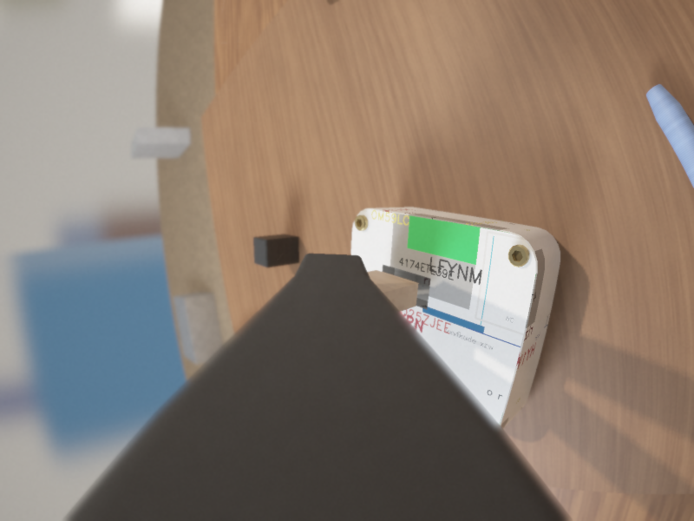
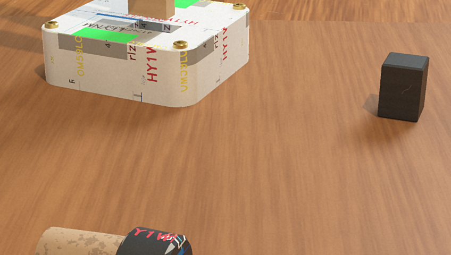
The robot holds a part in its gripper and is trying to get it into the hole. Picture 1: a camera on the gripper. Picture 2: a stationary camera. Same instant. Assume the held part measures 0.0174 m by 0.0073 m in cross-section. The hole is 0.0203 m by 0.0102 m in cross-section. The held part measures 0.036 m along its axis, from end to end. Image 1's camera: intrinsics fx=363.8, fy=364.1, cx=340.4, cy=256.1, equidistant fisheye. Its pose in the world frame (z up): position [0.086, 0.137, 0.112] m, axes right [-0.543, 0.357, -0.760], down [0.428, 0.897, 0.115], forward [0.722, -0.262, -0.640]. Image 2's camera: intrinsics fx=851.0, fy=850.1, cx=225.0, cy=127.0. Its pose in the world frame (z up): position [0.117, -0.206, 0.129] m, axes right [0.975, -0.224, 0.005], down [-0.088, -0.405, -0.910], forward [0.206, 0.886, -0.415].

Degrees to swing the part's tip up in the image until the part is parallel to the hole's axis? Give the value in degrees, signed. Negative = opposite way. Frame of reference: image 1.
0
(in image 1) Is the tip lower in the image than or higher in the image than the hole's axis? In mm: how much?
higher, 0.3 mm
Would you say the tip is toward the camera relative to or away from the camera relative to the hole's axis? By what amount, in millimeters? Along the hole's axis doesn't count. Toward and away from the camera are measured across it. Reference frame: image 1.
toward, 1.0 mm
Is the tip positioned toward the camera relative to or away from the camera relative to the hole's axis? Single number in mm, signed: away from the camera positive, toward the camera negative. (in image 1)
-1.0
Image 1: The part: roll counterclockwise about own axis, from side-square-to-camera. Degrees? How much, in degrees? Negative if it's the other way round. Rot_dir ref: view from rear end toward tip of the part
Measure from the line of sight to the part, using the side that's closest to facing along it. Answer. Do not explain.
-26
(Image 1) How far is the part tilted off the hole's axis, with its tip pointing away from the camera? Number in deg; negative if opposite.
0
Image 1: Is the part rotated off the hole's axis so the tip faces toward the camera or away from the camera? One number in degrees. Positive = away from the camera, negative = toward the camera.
0
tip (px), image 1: (395, 287)
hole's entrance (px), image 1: (403, 286)
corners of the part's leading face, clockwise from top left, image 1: (376, 269), (418, 283), (416, 306), (375, 291)
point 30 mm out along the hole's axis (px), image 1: (332, 305)
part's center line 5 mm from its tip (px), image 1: (384, 290)
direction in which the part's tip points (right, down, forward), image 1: [0.76, -0.12, 0.64]
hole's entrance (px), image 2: (154, 26)
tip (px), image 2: (151, 14)
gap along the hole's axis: 5.1 mm
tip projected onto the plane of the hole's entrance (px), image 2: (151, 26)
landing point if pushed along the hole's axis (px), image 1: (405, 284)
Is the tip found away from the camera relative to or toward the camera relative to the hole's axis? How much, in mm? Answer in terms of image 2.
toward, 0.3 mm
